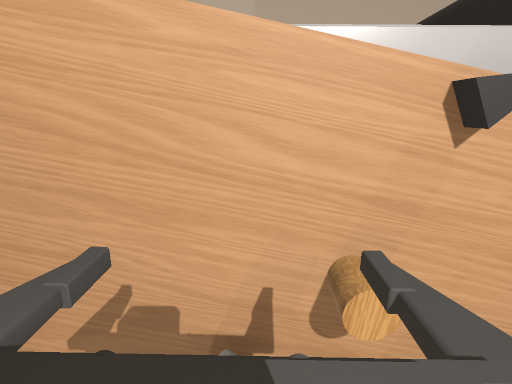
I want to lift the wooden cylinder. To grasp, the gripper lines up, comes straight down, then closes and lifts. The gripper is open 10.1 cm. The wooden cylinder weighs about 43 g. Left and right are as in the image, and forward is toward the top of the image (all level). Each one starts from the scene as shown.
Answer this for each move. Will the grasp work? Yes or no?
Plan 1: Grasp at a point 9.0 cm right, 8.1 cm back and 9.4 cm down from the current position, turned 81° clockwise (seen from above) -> Yes
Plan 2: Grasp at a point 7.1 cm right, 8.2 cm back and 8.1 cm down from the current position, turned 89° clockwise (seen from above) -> No
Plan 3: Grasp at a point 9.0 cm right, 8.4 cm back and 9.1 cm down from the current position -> Yes
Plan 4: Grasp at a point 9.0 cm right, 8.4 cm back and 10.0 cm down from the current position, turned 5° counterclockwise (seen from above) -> Yes
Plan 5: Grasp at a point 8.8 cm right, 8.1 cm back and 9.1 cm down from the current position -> Yes
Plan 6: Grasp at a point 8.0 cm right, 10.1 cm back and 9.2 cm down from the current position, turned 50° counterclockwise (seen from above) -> Yes
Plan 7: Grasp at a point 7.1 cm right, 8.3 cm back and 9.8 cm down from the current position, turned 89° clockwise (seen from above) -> No
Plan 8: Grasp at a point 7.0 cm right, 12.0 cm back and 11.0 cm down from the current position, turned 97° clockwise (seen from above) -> No
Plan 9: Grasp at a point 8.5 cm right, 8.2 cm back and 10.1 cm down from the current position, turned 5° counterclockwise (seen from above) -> Yes
